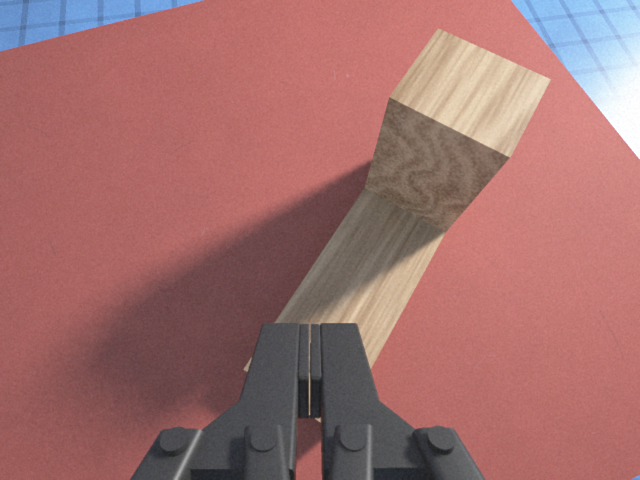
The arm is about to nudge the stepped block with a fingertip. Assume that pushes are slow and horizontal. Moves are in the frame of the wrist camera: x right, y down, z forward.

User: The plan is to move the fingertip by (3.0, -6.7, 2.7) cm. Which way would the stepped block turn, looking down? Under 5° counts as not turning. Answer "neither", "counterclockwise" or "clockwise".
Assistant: clockwise
